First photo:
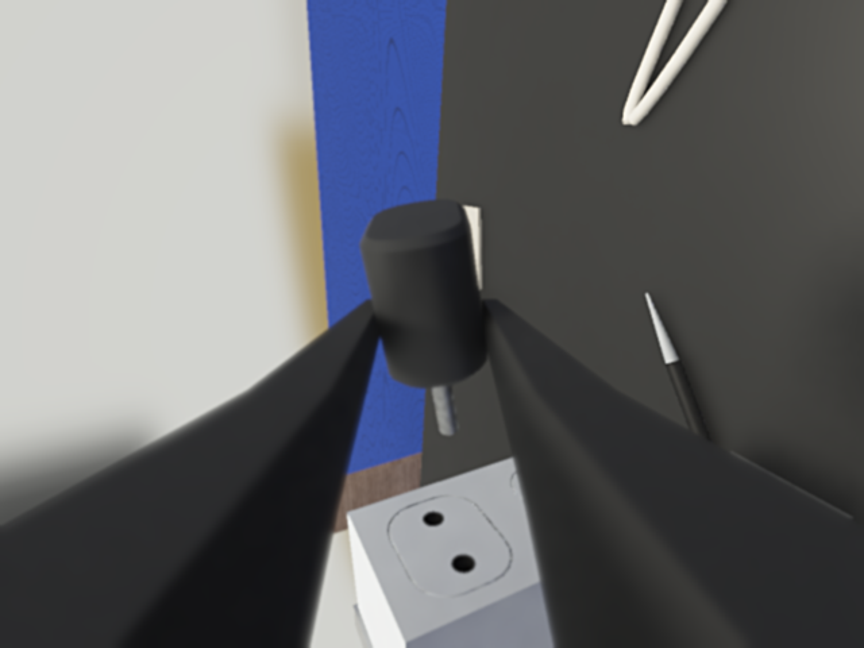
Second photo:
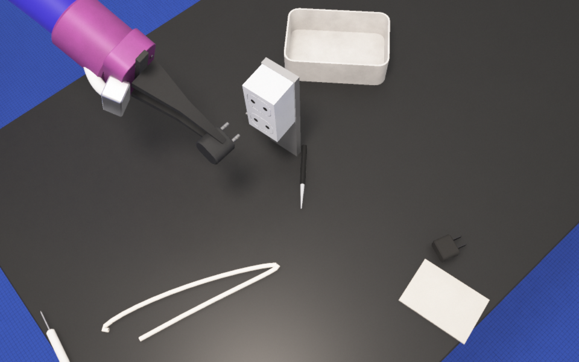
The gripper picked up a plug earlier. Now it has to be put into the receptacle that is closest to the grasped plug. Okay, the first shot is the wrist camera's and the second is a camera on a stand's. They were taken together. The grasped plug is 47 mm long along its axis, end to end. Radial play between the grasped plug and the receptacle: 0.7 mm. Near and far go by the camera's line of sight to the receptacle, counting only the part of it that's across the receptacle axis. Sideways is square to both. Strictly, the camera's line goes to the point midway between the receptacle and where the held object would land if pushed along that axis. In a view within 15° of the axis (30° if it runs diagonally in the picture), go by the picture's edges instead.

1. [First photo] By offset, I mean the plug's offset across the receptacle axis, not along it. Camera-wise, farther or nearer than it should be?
Nearer
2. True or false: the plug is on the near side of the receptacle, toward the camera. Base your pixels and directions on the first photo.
True
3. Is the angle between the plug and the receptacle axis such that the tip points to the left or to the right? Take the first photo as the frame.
Right
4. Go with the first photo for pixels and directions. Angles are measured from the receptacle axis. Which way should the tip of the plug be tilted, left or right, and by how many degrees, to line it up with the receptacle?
Left, 7 degrees
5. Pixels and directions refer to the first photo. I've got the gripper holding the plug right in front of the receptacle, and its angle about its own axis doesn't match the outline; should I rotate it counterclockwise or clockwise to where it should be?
Rotate it 25° counterclockwise.
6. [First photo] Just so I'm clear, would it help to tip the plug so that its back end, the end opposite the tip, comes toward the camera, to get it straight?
No
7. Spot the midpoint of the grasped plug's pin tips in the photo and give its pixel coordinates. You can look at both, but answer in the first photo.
(447, 406)
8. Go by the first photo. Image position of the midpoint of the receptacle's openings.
(447, 539)
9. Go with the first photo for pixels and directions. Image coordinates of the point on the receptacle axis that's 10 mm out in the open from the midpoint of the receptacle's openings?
(446, 511)
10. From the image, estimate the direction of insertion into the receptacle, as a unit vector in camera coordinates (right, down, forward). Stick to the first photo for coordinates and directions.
[0.04, 0.94, 0.33]
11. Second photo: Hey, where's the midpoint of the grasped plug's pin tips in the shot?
(233, 129)
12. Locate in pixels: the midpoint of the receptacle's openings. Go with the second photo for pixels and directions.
(259, 105)
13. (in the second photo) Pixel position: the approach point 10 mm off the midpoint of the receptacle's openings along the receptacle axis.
(253, 111)
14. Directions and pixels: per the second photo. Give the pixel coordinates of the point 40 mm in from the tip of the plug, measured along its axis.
(210, 149)
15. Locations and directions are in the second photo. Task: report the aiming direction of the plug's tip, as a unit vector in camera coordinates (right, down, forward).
[0.63, -0.64, 0.45]
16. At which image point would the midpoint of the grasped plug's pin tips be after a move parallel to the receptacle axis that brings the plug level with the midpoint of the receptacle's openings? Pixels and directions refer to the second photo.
(256, 103)
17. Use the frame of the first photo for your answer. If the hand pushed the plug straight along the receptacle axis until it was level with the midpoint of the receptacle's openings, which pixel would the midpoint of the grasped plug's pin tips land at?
(452, 548)
